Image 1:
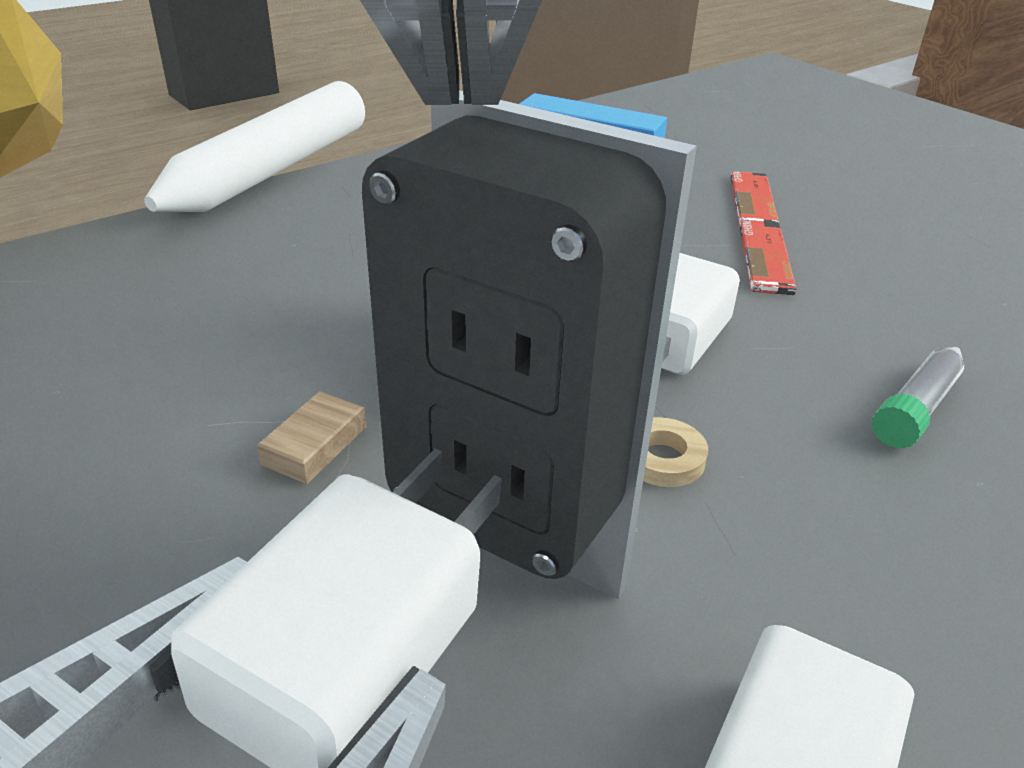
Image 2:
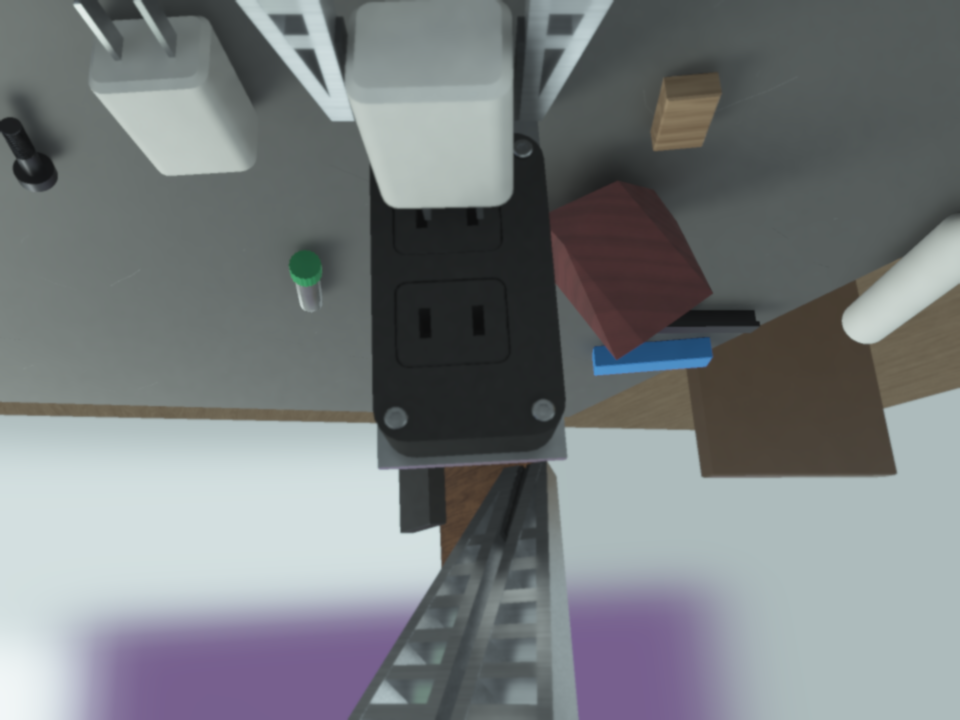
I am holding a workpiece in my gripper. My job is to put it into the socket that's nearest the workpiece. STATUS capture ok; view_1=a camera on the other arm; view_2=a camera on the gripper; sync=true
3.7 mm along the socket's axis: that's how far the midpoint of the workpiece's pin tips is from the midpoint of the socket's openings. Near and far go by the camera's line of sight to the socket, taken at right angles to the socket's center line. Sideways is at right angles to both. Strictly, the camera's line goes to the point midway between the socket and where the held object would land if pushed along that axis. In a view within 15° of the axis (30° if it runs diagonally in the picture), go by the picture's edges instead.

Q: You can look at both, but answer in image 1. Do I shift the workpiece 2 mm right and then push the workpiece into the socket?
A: Not yet. Swing the workpiece's tail end 2° left, pivoting on its tip. Twist it 3° counterclockwise, as seen from its tail end. Then make that move, and push it straight in.
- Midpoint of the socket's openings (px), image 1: (488, 470)
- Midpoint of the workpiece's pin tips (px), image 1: (468, 474)
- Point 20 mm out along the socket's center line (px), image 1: (425, 536)
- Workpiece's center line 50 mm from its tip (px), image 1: (286, 678)
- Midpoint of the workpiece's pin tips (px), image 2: (454, 208)
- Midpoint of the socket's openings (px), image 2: (446, 213)
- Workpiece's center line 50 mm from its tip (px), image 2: (433, 74)
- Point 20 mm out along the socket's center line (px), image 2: (442, 170)
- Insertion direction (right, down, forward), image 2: [0.00, 0.29, 0.96]
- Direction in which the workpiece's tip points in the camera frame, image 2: [0.04, 0.28, 0.96]
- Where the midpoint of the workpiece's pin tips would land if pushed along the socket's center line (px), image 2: (455, 215)
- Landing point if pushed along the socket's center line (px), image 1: (479, 462)
